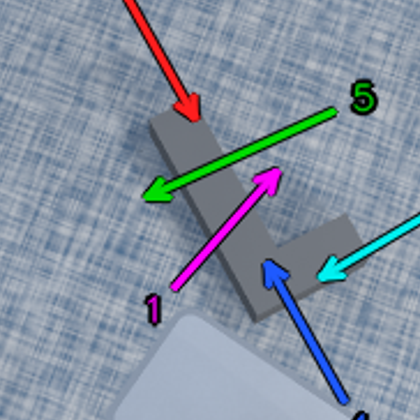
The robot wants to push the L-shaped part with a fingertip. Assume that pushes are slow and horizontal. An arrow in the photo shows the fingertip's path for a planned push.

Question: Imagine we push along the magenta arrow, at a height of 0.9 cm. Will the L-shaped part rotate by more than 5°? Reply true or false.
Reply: true
